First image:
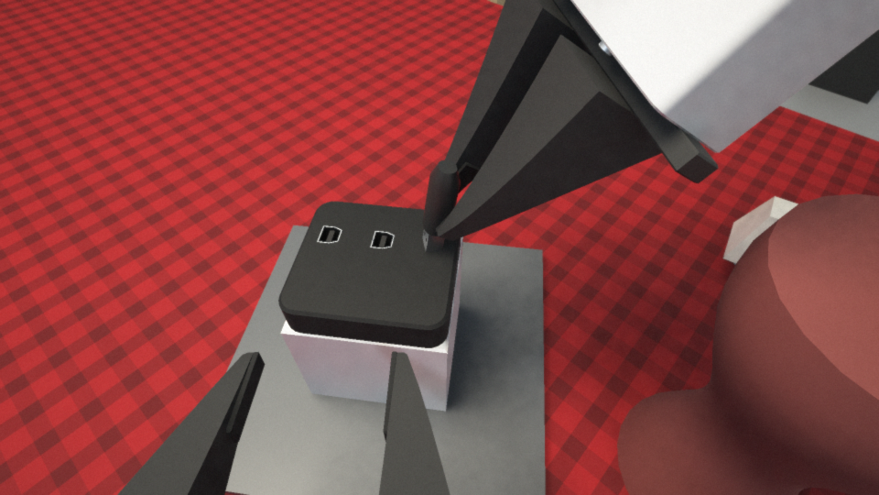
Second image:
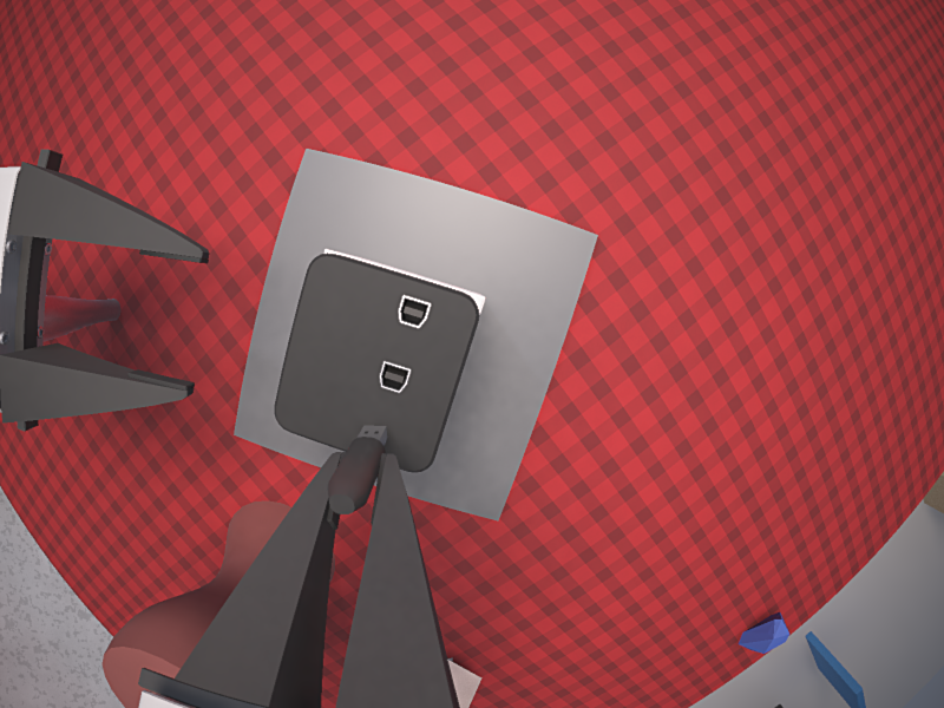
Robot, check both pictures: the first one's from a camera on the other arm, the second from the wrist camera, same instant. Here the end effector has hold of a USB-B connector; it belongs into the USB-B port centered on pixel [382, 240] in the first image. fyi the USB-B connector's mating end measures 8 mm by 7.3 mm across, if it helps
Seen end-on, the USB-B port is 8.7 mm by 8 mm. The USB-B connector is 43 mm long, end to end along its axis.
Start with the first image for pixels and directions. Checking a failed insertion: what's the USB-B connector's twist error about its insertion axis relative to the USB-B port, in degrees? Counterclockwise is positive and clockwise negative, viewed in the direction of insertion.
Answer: 19°
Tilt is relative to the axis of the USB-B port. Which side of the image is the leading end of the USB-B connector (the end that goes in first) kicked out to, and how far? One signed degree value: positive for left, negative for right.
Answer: 8°
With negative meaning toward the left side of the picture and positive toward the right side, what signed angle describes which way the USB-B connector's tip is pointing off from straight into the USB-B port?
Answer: -8°
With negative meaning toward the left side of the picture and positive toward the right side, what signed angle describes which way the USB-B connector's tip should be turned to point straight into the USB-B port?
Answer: +8°
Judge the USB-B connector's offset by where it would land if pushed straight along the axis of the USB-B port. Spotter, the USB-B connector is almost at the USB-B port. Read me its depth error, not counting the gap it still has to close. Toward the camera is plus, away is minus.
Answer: +5.5 mm
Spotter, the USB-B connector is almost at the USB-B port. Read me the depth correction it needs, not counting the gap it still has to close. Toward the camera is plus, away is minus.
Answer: -5.5 mm
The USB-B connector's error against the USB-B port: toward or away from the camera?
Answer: Toward
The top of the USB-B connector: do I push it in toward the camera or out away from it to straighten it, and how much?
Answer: Out away from the camera, 2 degrees
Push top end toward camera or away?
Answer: away
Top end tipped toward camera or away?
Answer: toward
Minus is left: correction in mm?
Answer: -20.7 mm
